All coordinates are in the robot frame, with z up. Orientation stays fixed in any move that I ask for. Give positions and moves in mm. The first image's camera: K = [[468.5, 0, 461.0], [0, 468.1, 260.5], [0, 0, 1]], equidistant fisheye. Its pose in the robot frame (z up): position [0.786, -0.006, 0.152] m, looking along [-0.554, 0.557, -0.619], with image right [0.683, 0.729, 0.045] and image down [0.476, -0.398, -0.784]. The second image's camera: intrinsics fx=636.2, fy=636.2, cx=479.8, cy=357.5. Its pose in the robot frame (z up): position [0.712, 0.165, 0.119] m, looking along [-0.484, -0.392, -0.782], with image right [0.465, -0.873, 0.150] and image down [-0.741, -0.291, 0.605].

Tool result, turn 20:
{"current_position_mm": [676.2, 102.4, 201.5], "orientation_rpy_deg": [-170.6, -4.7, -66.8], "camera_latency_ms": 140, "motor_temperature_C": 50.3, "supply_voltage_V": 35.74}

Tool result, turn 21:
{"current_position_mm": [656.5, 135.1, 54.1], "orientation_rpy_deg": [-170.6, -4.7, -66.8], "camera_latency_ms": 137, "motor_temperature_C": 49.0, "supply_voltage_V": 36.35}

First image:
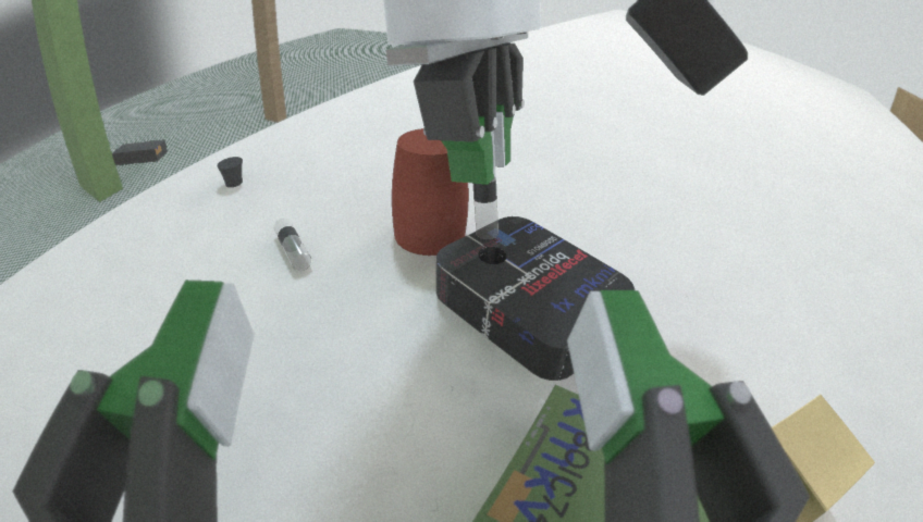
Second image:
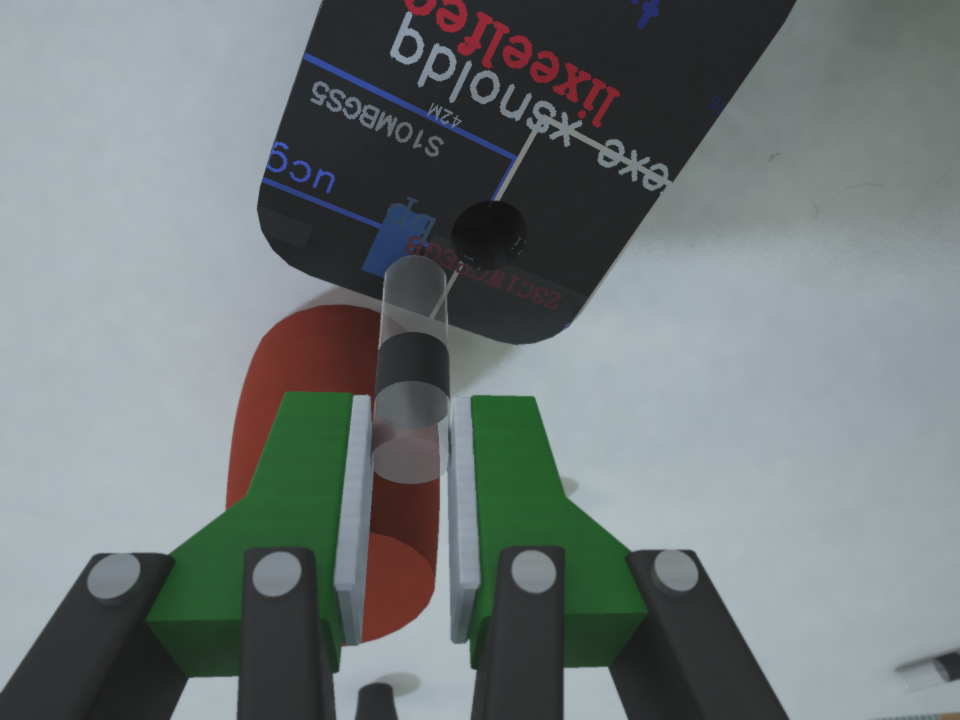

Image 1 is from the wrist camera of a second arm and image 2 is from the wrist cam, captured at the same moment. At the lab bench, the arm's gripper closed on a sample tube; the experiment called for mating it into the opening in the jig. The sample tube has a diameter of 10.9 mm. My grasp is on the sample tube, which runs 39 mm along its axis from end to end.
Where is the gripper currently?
[656.5, 135.1, 54.1]
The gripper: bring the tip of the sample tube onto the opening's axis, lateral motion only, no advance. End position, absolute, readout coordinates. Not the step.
[668.4, 126.4, 54.1]
